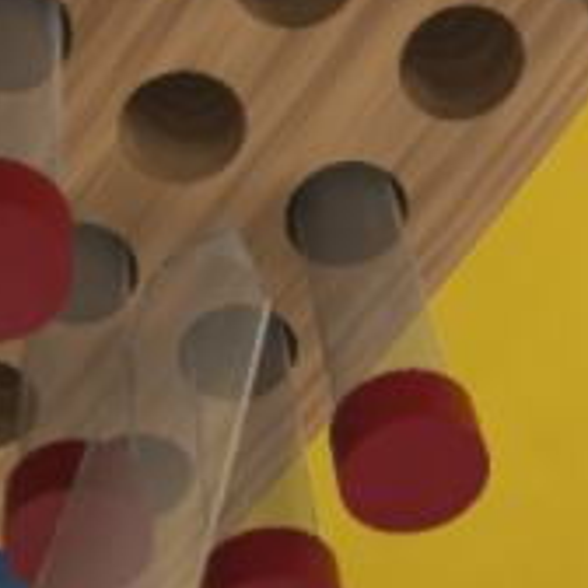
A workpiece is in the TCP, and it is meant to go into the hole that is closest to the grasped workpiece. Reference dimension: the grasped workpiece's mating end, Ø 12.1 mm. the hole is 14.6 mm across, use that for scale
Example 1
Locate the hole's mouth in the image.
x=182, y=128
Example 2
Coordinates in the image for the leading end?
x=225, y=240
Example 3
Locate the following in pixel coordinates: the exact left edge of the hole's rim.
x=117, y=137
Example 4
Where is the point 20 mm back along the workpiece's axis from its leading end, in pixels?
x=189, y=361
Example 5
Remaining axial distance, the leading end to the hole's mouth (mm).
24.0 mm
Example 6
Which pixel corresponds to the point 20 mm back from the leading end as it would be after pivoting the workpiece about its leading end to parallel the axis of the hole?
x=242, y=358
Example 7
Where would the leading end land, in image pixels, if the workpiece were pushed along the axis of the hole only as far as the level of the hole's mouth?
x=208, y=126
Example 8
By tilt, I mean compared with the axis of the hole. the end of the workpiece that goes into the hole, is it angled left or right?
right
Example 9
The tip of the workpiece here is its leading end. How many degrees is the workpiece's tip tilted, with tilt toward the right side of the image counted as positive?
14°
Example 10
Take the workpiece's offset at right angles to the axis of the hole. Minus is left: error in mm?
2.9 mm
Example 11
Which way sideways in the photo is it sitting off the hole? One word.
right
